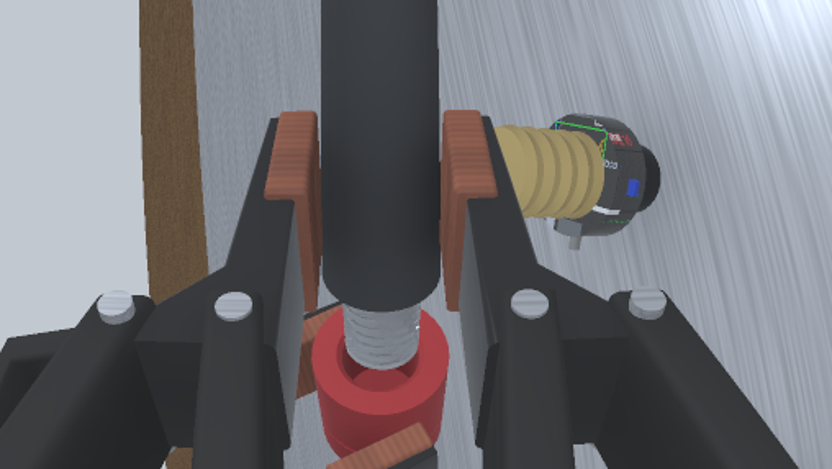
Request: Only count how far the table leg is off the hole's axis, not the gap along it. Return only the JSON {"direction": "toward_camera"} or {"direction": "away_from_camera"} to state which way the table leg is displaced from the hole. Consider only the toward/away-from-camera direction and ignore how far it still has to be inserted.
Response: {"direction": "toward_camera"}

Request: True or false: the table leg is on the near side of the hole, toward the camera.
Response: True

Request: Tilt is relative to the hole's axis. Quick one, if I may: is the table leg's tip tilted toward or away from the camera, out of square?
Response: Toward

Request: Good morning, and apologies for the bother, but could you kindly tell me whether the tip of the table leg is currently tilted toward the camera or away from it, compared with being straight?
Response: Toward
